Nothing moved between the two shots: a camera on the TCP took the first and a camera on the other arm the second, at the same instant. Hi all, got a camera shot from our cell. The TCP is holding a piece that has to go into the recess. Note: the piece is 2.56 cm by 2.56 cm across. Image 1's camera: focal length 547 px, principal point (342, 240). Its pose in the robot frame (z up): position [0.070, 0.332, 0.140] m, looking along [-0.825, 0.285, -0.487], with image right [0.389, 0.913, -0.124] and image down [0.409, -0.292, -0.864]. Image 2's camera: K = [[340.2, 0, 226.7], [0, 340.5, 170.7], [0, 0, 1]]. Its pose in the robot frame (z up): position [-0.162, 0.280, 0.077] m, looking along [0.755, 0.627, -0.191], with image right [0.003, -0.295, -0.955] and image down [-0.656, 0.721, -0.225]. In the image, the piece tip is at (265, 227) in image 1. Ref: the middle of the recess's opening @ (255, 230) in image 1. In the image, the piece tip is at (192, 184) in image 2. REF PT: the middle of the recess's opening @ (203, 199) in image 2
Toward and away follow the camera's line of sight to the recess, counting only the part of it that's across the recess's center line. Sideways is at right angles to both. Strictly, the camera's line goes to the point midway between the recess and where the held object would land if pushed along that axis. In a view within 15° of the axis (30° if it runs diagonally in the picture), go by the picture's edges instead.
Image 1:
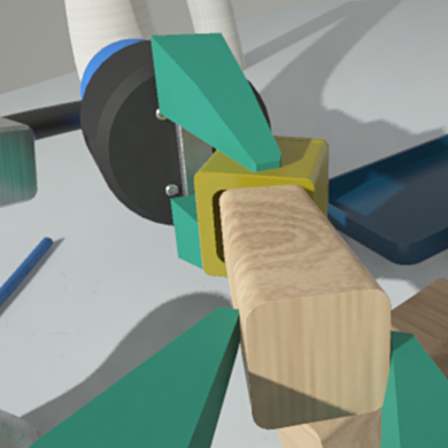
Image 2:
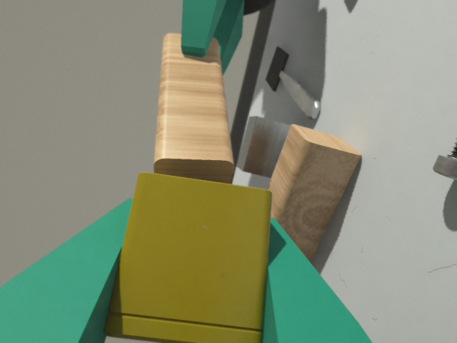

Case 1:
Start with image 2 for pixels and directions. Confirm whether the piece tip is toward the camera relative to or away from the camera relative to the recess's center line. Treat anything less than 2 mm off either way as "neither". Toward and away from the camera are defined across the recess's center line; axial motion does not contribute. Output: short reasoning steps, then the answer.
Image 2: tip at (192, 184), recess at (203, 199)
Image 1: tip at (265, 227), recess at (255, 230)
Let g be the gap along the axis, d the offset away from image 2's camera, and s the offset to the right in image 2
s ≈ -4.3 mm
In image 2 it looks 4.3 mm out along the axis: 0.96 g - 0.28 d - 0.01 s = 4.3
In image 1 it looks 2.2 mm across the axis (right is positive): 0.9 d + 0.44 s = 2.2
Solving: g = 5.8 mm, d = 4.5 mm
Answer: away
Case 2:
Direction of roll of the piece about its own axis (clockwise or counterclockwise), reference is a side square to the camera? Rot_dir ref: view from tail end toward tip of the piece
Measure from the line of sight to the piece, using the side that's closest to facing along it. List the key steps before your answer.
Across its tip, its midline runs from (154, 184) to (229, 185)
Square to the camera, that would run from (154, 185) to (230, 183)
So it's rolled about 5° counterclockwise
Answer: counterclockwise
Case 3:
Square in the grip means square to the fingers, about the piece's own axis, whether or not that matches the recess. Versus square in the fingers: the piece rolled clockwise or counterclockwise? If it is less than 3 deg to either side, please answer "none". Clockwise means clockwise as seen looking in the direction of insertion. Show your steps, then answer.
Across its tip, its midline runs from (154, 184) to (229, 185)
Square in the fingers, that would run from (154, 187) to (230, 182)
So it's rolled about 9° counterclockwise
Answer: counterclockwise
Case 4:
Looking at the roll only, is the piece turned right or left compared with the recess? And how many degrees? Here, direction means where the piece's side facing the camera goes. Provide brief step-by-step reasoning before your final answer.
Across its tip, its midline runs from (154, 184) to (229, 185)
Matched to the recess, that would run from (154, 184) to (230, 185)
So it's rolled about 2° right
Answer: right, 2 deg
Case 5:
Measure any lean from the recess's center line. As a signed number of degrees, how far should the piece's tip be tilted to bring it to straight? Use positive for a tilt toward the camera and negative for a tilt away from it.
-20°
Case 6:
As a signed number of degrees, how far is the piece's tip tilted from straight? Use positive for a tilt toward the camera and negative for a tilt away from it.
+20°
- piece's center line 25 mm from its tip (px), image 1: (277, 256)
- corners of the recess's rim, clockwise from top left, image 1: (210, 188), (298, 194), (298, 270), (217, 263)
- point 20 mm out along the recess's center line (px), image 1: (239, 262)
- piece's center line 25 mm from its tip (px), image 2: (191, 134)
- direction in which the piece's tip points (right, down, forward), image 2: [0.08, 0.76, -0.64]
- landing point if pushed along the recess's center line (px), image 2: (190, 201)
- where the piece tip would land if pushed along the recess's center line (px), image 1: (269, 219)
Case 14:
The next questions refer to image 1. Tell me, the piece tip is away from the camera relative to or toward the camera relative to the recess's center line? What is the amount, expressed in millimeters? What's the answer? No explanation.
toward, 5.9 mm
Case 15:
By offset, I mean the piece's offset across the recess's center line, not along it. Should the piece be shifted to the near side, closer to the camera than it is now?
No
